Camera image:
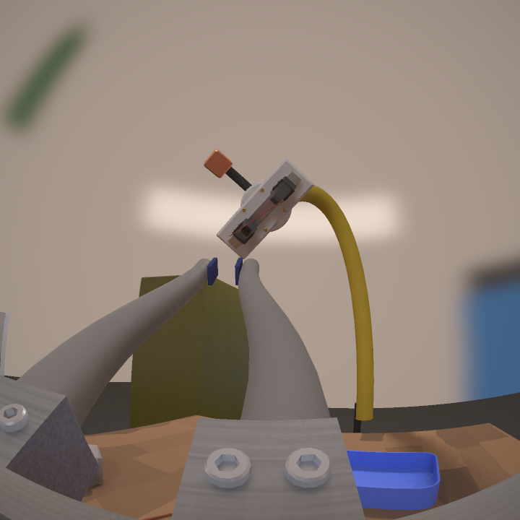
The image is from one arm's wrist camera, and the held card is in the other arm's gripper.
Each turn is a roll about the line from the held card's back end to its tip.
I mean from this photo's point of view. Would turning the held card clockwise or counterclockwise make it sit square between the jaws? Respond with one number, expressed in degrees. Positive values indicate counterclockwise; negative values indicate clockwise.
+13
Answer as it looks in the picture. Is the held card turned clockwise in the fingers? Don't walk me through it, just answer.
Yes
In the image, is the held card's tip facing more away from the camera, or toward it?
Toward
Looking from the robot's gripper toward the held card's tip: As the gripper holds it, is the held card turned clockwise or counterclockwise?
Counterclockwise
